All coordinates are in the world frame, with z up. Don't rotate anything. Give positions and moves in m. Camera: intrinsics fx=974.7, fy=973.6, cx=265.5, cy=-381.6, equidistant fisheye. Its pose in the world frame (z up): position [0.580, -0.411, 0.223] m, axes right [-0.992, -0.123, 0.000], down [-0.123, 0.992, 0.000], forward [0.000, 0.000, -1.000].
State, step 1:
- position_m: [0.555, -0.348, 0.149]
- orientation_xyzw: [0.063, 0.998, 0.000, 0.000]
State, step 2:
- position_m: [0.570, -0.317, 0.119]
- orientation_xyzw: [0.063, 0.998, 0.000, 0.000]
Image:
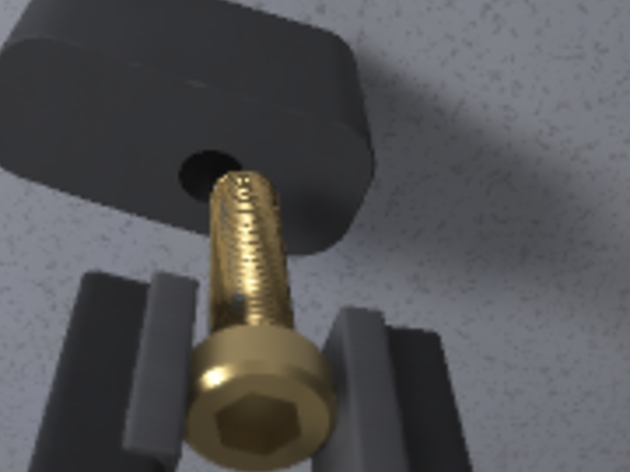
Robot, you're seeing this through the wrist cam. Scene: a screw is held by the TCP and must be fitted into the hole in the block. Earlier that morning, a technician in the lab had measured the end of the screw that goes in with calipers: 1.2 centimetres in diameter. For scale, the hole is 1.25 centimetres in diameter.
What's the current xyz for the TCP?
[0.570, -0.317, 0.119]
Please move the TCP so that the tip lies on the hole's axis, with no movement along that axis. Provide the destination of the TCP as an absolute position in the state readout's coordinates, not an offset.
[0.576, -0.315, 0.119]
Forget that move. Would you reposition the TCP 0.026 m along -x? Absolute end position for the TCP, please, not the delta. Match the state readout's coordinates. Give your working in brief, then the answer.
Now at [0.570, -0.317, 0.119]
Move by [-0.026, 0.000, 0.000]
x: 0.570 - 0.026 = 0.544
y: -0.317 + 0.000 = -0.317
z: 0.119 + 0.000 = 0.119
Answer: [0.544, -0.317, 0.119]
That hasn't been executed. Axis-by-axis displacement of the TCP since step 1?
[0.015, 0.031, -0.030]
